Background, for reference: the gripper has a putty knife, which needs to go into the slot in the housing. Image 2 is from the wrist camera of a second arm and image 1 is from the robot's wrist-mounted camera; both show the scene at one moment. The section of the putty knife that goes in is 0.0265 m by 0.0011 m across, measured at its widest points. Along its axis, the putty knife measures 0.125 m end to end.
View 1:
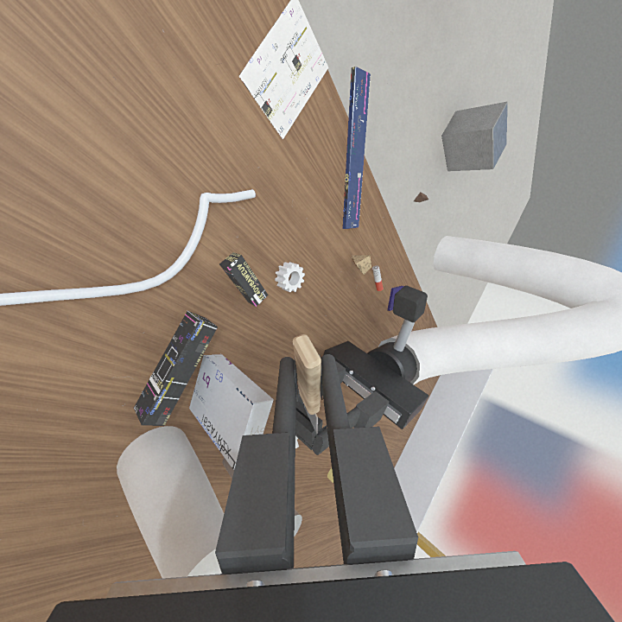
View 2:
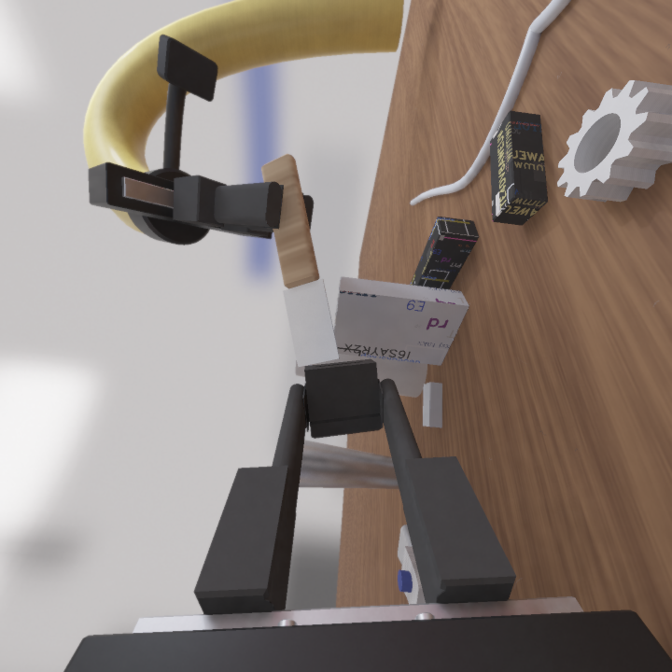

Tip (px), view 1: (310, 420)
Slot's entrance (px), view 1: (300, 412)
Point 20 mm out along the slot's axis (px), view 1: (300, 401)
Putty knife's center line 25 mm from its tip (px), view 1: (309, 410)
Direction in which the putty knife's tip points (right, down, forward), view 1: [0.02, 0.63, 0.78]
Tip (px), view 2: (318, 362)
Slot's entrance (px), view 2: (339, 364)
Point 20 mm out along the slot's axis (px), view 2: (336, 330)
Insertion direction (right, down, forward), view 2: [0.09, 0.99, 0.06]
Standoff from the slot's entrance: 2.1 mm
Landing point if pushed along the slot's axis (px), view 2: (318, 366)
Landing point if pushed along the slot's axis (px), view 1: (310, 421)
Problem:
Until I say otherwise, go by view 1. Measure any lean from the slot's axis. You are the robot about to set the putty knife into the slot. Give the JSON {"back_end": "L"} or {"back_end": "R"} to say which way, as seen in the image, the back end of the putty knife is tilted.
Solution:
{"back_end": "L"}
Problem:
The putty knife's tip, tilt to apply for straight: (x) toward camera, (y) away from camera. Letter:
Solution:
x
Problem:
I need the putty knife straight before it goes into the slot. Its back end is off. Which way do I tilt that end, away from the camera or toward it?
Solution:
Away from the camera.
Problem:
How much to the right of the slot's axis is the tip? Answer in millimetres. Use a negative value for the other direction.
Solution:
+8.8
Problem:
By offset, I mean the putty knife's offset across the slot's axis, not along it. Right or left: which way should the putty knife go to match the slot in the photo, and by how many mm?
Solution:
Left, 8.8 mm
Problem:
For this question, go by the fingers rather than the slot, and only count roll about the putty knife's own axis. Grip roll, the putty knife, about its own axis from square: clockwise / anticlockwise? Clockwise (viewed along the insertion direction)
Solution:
Anticlockwise
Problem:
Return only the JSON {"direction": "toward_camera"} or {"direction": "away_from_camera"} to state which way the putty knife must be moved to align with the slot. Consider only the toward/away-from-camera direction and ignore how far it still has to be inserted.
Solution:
{"direction": "away_from_camera"}
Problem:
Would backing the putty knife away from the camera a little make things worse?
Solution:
No
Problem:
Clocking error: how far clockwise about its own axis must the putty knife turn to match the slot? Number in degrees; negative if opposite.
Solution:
-23
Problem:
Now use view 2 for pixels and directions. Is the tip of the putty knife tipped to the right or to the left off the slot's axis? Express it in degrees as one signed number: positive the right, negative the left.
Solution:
+6
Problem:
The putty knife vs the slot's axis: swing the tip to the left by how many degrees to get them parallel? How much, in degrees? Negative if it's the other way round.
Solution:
+6
